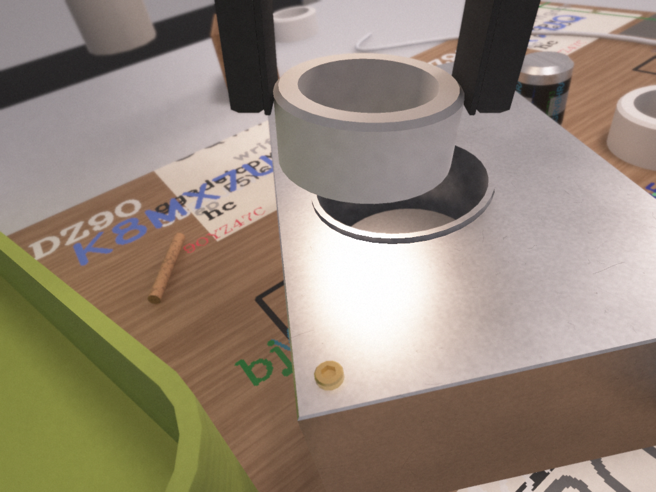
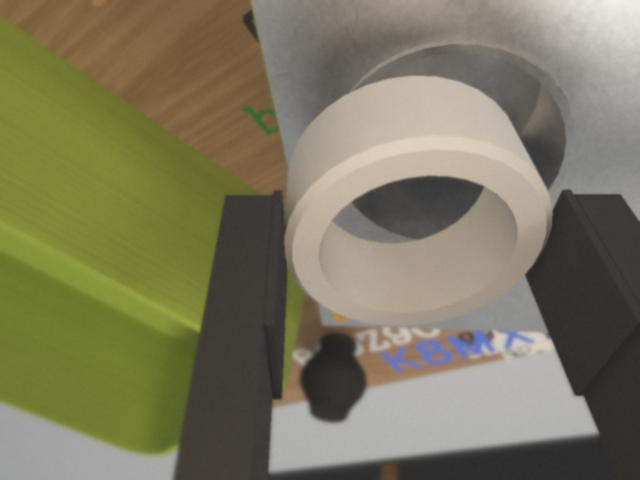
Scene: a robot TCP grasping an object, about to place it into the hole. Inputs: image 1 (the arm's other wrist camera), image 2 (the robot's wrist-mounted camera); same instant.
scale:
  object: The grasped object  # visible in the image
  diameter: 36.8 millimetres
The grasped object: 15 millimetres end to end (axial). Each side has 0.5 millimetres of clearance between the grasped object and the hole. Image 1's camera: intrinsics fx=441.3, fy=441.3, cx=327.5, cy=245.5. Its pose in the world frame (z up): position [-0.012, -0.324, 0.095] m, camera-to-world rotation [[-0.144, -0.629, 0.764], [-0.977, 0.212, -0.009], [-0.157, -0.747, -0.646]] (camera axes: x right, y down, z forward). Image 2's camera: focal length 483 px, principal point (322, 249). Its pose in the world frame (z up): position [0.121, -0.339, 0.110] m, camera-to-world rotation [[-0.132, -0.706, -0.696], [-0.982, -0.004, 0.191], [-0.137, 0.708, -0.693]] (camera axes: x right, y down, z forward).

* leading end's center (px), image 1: (363, 153)
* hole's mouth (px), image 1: (399, 179)
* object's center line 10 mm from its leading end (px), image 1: (366, 109)
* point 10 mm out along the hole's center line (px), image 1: (396, 139)
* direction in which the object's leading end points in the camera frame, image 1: [0.00, 0.75, 0.66]
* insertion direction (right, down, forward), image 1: [0.16, 0.75, 0.65]
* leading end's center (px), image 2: (401, 184)
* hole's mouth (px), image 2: (444, 162)
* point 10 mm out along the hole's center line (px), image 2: (447, 199)
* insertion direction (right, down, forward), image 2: [0.14, -0.71, 0.69]
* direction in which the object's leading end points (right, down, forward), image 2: [-0.02, -0.72, 0.69]
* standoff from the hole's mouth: 8 mm
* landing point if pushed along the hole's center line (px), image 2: (402, 157)
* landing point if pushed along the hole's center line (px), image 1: (367, 183)
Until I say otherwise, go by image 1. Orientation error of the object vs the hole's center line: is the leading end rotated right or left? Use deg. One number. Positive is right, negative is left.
-9
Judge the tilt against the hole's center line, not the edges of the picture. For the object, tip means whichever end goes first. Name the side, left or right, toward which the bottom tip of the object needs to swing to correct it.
right
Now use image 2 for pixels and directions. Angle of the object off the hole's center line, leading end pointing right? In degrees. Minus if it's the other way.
-9
